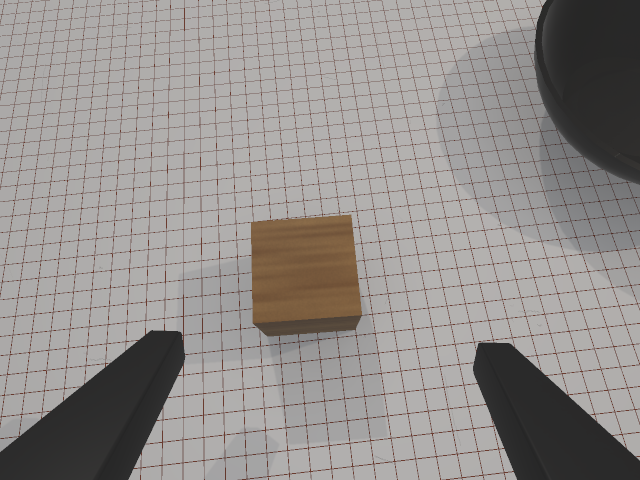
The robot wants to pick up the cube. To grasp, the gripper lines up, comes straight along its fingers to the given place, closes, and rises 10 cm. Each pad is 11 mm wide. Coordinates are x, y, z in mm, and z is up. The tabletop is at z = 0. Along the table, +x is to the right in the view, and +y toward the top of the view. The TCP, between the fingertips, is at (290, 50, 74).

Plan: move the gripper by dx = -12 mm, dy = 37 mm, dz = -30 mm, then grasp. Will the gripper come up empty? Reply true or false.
true

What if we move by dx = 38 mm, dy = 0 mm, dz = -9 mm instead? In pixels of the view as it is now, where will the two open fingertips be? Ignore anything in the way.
(321, 347) and (597, 358)

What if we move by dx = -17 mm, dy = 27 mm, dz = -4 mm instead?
(140, 254) and (402, 262)

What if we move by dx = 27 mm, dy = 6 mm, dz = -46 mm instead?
(292, 341) and (503, 349)

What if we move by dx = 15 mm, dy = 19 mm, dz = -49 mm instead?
(265, 309) and (466, 316)

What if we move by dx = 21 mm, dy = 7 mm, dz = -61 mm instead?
(283, 342) and (475, 349)

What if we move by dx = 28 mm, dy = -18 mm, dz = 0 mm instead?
(281, 416) and (593, 429)

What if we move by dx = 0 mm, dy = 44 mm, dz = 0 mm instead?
(198, 201) and (456, 208)
